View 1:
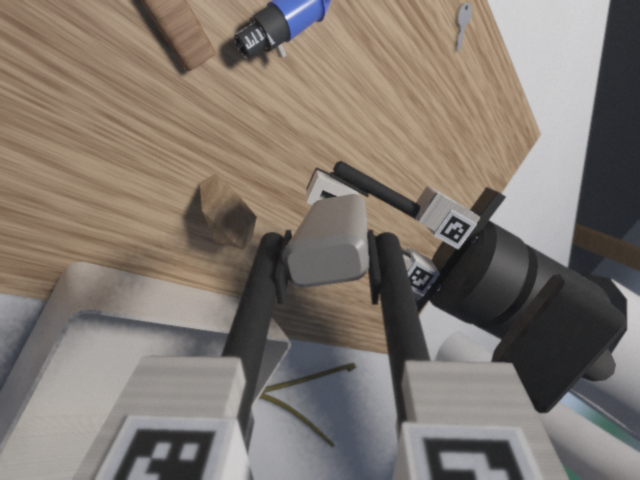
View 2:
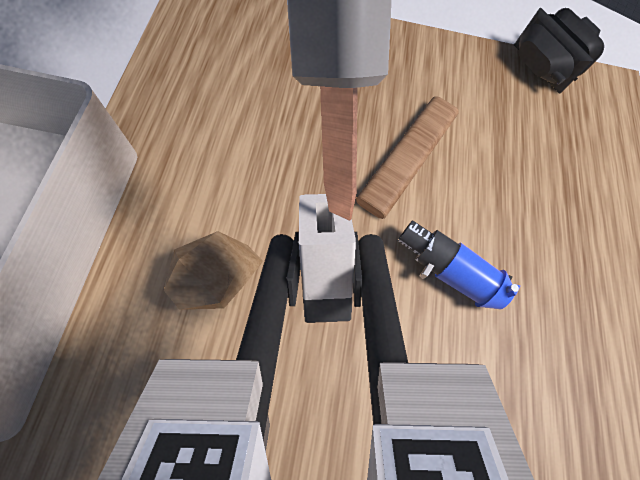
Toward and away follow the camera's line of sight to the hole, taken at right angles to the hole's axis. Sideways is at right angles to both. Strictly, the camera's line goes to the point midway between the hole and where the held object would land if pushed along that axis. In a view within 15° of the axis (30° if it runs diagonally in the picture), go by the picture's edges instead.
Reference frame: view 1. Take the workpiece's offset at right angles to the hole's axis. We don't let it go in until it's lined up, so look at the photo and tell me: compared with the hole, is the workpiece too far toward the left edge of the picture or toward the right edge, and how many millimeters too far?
Toward the right edge, 5.1 mm
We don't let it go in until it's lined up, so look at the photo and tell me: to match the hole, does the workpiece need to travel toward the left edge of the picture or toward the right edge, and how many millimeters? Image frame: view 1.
Toward the left edge, 5.1 mm
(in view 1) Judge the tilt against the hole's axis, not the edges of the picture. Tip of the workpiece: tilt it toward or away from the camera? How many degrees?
Toward, 6°
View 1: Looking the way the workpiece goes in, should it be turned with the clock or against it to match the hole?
With it
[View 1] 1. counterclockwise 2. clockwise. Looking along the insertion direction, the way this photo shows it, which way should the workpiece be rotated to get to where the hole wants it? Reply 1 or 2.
2
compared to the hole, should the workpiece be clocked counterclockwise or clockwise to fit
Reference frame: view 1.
clockwise
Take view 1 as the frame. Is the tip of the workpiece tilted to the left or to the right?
The tip is tilted to the right.
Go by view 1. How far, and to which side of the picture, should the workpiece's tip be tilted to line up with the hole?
8° to the left
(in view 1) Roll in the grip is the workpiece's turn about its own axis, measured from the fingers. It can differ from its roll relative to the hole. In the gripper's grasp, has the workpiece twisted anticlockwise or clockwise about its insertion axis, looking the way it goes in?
Anticlockwise
